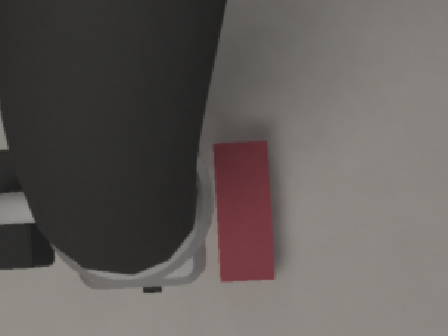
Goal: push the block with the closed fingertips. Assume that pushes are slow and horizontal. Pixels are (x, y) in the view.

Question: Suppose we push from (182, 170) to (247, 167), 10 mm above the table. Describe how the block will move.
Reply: It slides, and turns clockwise by about 25° (seen from above).
